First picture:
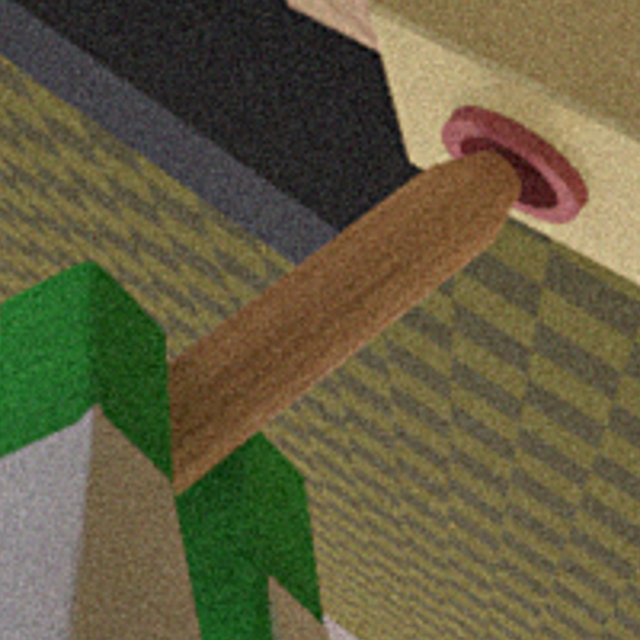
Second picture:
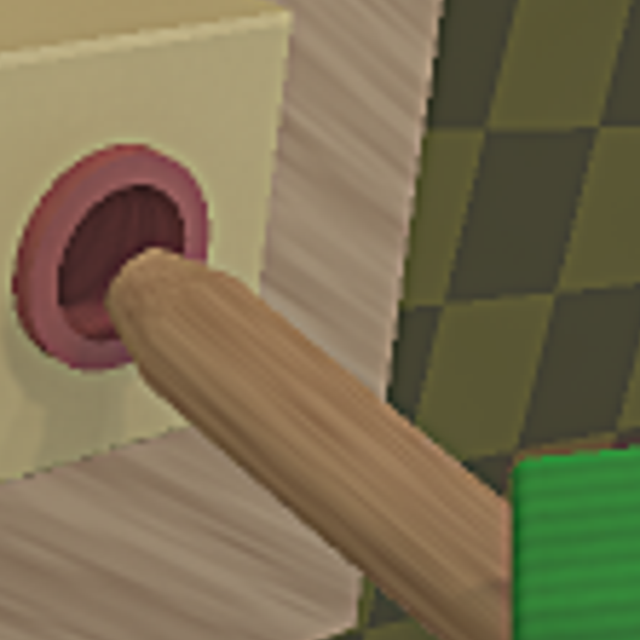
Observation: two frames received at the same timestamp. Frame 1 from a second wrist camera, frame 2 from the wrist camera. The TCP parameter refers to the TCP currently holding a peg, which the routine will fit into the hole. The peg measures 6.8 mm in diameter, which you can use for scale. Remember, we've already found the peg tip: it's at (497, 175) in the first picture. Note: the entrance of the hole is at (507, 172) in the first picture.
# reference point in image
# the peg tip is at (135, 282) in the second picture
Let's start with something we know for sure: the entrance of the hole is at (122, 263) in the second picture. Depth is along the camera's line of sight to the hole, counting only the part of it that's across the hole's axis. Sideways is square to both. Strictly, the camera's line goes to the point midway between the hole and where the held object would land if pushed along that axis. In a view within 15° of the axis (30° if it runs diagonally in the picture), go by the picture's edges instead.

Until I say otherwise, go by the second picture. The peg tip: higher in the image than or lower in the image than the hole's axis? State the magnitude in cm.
0.0 cm
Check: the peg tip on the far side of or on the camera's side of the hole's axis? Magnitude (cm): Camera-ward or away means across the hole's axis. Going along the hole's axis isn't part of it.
Far side, 0.1 cm
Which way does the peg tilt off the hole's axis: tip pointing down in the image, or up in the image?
Up
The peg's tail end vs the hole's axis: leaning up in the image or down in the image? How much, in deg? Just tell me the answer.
Down, 11°
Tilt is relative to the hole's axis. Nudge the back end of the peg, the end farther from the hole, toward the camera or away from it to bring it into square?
Toward the camera
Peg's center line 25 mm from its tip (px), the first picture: (242, 373)
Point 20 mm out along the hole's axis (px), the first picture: (349, 396)
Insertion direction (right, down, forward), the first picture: [0.60, -0.74, 0.30]
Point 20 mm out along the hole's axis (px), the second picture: (413, 422)
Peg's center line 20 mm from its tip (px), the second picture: (434, 539)
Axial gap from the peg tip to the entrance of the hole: 0.1 cm
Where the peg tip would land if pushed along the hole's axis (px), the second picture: (125, 276)
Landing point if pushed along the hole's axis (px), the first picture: (504, 166)
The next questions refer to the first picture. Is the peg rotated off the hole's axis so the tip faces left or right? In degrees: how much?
Right, 14°
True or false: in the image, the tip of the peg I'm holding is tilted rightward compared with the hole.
True
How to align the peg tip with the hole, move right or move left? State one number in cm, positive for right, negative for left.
0.0
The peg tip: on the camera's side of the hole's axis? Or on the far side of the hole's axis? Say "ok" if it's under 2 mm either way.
ok
